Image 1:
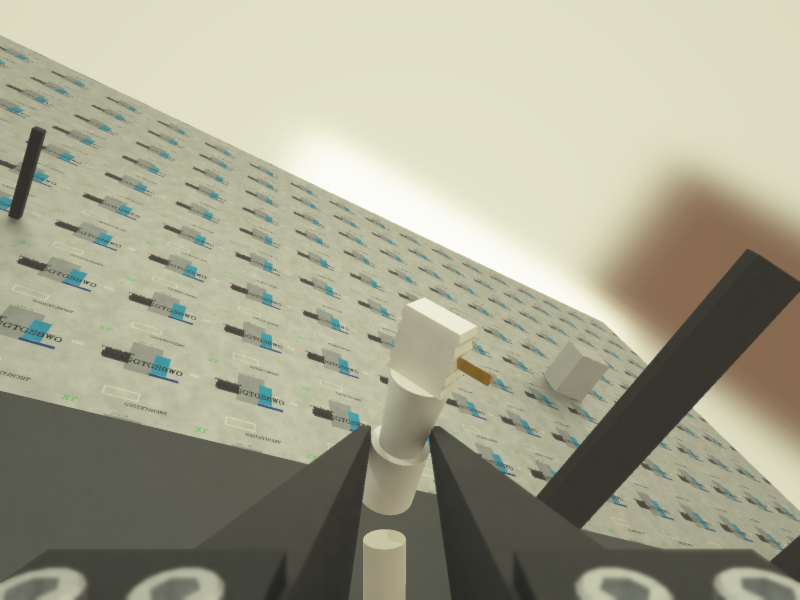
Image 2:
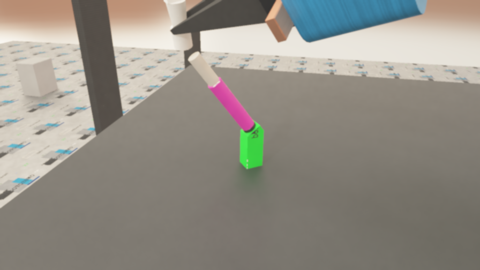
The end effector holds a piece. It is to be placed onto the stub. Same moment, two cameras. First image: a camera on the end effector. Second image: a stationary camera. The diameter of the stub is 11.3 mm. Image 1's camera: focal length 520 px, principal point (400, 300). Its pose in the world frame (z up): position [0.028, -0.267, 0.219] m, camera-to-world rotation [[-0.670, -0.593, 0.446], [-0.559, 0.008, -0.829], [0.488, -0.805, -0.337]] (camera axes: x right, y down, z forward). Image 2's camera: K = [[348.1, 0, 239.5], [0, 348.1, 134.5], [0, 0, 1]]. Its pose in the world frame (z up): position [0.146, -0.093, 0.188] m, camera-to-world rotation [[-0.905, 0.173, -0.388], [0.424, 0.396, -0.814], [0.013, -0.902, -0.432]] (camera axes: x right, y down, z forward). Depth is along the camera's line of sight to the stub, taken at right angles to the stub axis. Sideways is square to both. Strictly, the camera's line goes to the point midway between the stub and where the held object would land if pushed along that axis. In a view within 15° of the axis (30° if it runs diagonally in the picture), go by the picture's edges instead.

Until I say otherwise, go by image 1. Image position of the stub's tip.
(384, 538)
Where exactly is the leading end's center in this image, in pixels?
(384, 492)
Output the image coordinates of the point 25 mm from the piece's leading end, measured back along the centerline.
(407, 420)
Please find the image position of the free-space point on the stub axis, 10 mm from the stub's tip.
(384, 501)
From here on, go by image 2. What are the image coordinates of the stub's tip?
(193, 56)
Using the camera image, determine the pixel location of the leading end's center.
(183, 46)
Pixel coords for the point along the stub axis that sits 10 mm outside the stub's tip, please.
(186, 47)
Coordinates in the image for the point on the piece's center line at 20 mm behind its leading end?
(179, 23)
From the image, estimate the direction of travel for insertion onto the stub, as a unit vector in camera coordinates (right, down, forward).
[0.52, 0.63, 0.58]
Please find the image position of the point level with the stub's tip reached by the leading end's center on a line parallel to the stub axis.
(191, 56)
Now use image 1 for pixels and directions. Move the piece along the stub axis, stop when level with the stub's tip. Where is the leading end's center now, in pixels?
(384, 534)
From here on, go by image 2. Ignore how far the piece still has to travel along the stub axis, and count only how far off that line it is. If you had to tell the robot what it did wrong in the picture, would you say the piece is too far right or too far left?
I'd say it's too far left.
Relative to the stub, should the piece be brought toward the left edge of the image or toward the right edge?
It should be brought toward the right edge.
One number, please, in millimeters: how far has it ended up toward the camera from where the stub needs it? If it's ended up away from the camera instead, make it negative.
-2 mm
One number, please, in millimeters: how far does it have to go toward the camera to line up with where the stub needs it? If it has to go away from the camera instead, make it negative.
+2 mm
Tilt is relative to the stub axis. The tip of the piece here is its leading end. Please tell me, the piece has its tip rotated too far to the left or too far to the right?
Too far to the left.
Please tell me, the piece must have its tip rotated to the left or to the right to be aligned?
To the right.
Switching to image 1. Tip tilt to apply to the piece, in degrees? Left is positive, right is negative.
-13.2°
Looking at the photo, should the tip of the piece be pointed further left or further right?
It should be pointed further right.
